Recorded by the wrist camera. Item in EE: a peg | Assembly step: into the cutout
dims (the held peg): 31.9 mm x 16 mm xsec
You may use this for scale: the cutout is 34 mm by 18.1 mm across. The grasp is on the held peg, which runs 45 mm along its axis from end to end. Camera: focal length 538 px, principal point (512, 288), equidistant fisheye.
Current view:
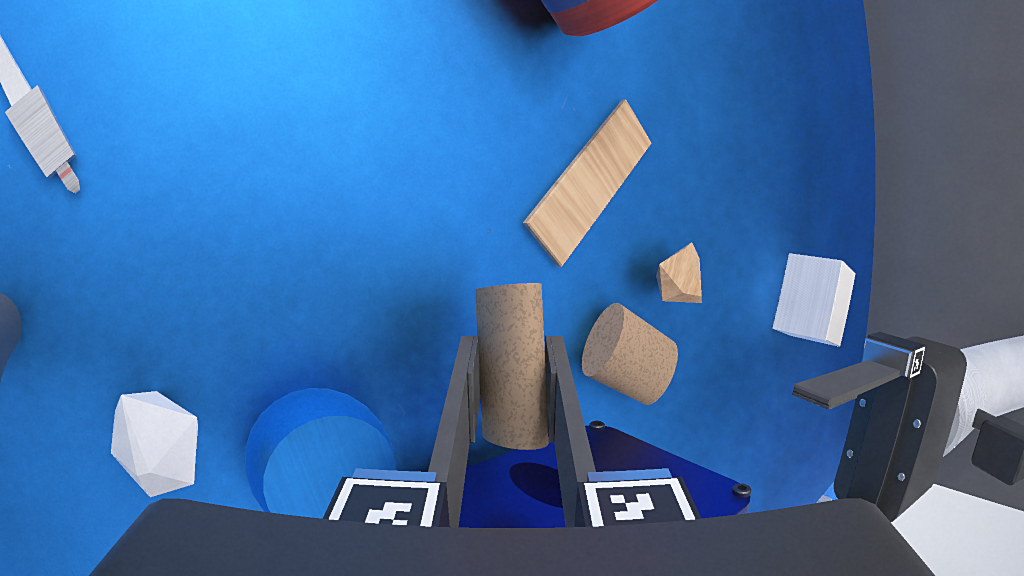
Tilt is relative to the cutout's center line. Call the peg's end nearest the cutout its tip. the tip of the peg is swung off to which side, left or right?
right

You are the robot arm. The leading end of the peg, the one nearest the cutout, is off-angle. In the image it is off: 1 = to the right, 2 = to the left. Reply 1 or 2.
1

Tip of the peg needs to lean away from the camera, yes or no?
Yes

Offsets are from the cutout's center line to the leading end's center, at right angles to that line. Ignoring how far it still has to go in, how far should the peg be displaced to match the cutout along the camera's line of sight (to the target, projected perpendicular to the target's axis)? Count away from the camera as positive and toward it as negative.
+8.4 mm

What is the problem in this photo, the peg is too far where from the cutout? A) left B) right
A

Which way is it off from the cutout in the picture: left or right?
Left

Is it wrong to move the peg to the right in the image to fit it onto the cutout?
No
